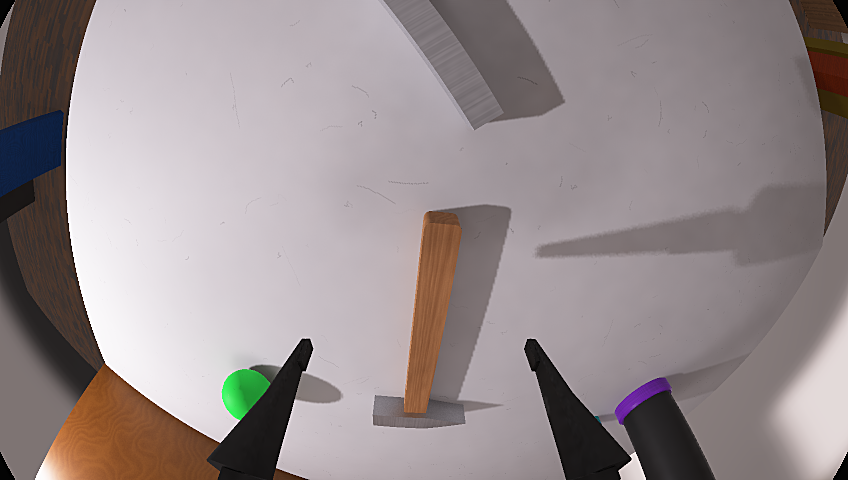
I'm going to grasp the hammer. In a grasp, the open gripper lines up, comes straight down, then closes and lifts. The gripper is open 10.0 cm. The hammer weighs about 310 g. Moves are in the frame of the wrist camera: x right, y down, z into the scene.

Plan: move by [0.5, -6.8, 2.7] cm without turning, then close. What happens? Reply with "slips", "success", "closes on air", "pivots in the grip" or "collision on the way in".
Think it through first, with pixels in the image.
Open fingertips: [335, 203] and [520, 204]
Their height above the table: 1.1 cm
Way in: clear.
Between the pads: nothing. They close 0.5 cm to the side of it.
Answer: closes on air

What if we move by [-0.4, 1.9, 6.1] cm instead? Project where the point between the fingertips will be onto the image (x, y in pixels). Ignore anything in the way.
[414, 342]
